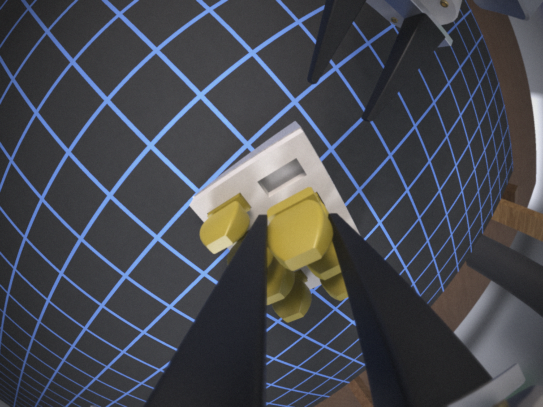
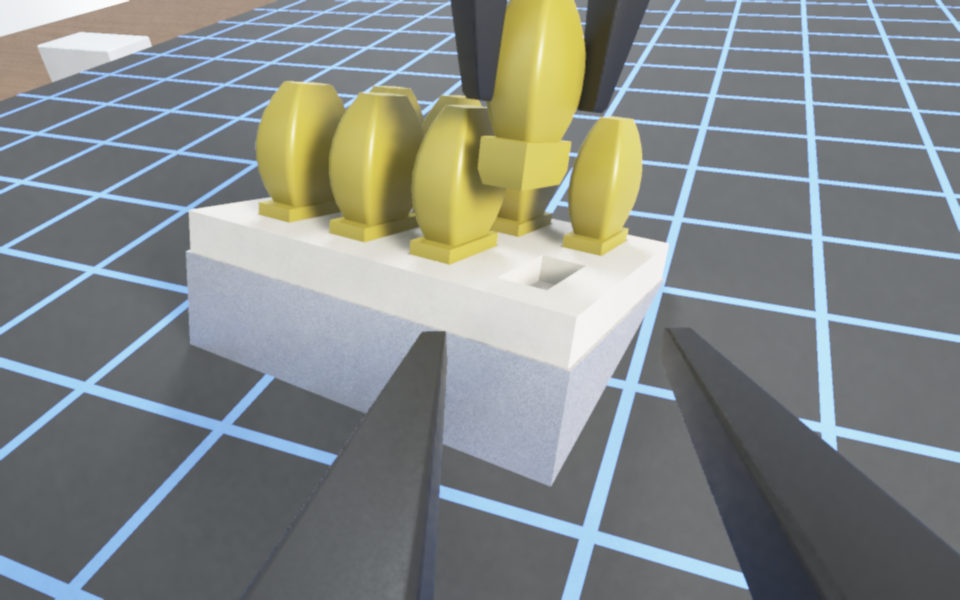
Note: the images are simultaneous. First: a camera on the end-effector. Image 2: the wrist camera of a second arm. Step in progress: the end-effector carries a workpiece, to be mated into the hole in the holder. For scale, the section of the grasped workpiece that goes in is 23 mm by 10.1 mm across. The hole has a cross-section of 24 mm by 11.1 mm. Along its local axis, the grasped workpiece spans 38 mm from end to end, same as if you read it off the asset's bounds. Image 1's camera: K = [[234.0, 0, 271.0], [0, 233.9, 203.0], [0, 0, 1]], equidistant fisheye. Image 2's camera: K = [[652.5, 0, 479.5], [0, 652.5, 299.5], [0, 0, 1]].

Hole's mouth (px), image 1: [282, 178]
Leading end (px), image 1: [293, 204]
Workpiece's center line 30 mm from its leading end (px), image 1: [300, 244]
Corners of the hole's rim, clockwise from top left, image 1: [257, 181], [296, 157], [307, 175], [268, 197]
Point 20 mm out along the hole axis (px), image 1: [284, 194]
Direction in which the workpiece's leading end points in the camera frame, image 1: [0.00, -0.48, 0.88]
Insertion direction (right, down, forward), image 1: [-0.02, -0.46, 0.89]
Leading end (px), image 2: [522, 184]
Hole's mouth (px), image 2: [544, 271]
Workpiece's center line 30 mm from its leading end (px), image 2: [542, 33]
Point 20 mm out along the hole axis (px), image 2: [558, 179]
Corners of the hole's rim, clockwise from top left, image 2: [497, 277], [542, 255], [586, 265], [546, 290]
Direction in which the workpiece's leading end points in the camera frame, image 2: [-0.11, 0.95, 0.30]
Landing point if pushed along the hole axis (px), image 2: [512, 263]
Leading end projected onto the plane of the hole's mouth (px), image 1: [290, 188]

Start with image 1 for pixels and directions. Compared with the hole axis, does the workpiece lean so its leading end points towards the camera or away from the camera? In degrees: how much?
Towards, 1°

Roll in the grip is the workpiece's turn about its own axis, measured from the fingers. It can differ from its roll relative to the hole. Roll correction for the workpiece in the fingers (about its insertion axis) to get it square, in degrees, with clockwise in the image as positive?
31°

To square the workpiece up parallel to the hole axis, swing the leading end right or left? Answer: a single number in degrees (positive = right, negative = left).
-1

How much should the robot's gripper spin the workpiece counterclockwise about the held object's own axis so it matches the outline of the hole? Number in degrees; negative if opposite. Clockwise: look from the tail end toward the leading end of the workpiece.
1

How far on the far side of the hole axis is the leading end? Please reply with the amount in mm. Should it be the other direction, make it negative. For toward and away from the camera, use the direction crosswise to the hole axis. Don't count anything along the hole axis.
6.9

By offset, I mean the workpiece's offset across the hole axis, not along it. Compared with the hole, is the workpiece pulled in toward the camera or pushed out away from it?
Pushed out
